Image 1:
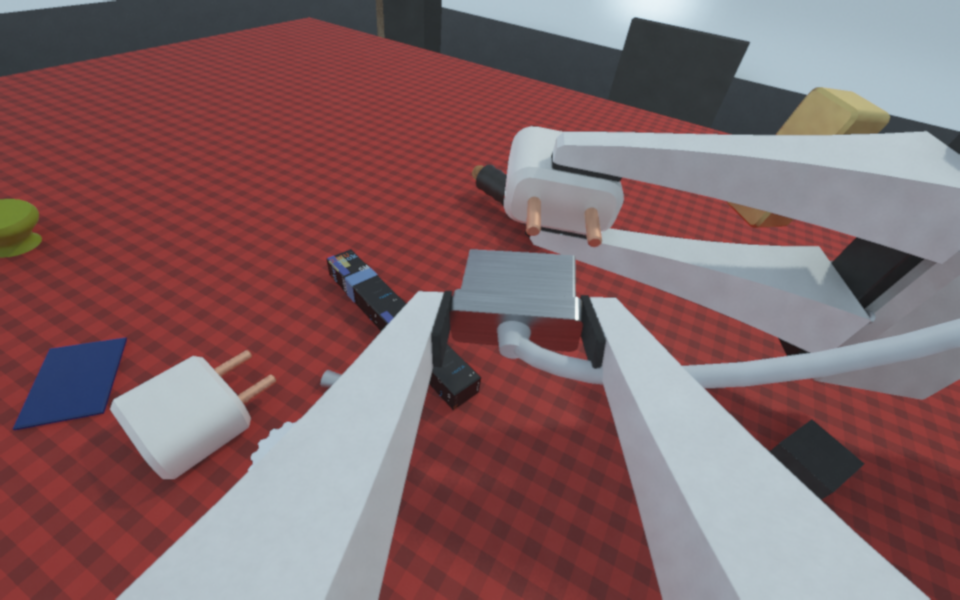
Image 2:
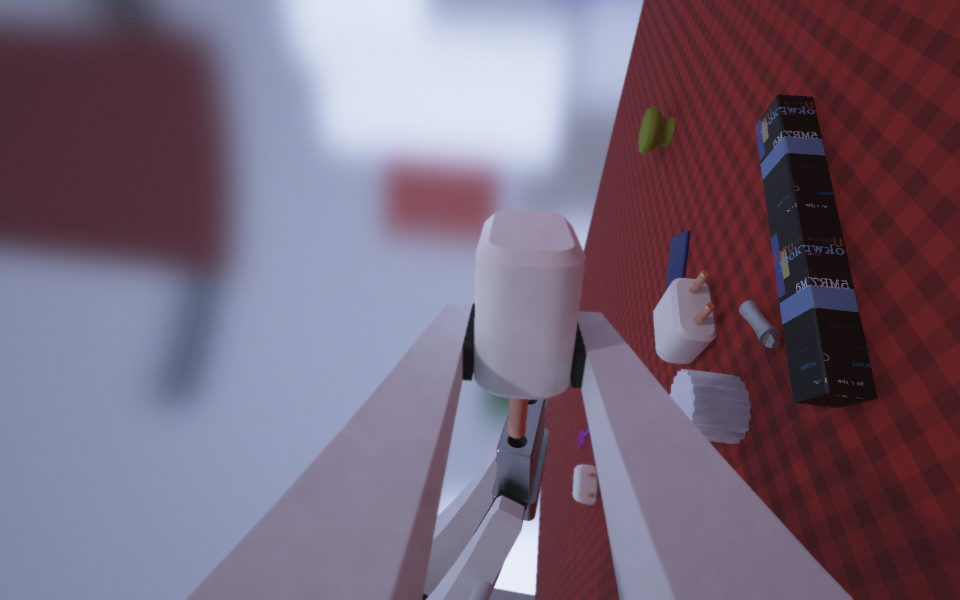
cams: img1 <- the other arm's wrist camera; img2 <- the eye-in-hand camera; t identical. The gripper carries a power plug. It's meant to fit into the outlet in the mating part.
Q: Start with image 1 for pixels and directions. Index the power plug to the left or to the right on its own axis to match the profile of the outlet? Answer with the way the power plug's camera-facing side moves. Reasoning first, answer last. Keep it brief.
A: Across its tip, its midline runs from (526, 229) to (601, 243)
Matched to the outlet, that would run from (525, 235) to (603, 238)
So it's rolled about 11° to the right
=> left
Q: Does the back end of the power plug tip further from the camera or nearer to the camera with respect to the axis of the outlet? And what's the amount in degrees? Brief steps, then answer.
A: Tip at (564, 236)
30 mm back along its center line: (561, 184)
If it were straight, that would be at (565, 181)
The difference has a component of 3.1 px further from the camera
At about 2.51 px/mm, that's 3.1 / 2.51 = 1.2 mm
Its back end leans asin(1.2 / 30) = 2° that way, so its tip points nearer to the camera
=> further, 2°
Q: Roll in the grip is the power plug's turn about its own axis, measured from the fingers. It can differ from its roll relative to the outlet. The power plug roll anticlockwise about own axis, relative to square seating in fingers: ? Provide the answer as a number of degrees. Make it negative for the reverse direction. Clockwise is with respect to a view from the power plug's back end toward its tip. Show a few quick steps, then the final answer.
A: Across its tip, its midline runs from (526, 229) to (601, 243)
Square in the fingers, that would run from (526, 229) to (601, 243)
So it's rolled about 0°
=> 0
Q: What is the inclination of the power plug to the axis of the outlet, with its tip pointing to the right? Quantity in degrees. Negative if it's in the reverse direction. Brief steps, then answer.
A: Tip at (564, 236)
30 mm back along its center line: (561, 184)
If it were straight, that would be at (565, 181)
The difference has a component of 3.4 px to the left
At about 2.92 px/mm, that's 3.4 / 2.92 = 1.2 mm
Its back end leans asin(1.2 / 30) = 2° that way, so its tip points to the right
=> 2
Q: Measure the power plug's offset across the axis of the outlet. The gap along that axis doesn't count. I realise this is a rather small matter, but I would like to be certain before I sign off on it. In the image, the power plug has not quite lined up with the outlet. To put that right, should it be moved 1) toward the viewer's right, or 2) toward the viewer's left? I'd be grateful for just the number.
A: 2
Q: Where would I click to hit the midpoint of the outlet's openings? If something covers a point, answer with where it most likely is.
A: (521, 264)
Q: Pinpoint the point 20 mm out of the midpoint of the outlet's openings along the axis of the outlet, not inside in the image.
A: (526, 221)
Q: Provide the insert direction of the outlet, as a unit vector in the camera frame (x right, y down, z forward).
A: [-0.14, 0.74, -0.66]
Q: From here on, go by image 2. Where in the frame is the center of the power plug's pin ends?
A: (516, 409)
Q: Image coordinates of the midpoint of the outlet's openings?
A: (523, 418)
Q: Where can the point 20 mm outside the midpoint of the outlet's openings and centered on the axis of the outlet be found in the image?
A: (524, 363)
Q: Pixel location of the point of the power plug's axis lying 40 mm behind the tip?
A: (527, 267)
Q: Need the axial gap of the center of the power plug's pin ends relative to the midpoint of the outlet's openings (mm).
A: 13.4 mm
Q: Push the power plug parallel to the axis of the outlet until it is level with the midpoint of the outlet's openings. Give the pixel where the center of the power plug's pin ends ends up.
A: (516, 446)
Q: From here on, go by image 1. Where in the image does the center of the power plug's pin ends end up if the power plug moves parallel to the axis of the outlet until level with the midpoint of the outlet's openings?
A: (563, 267)
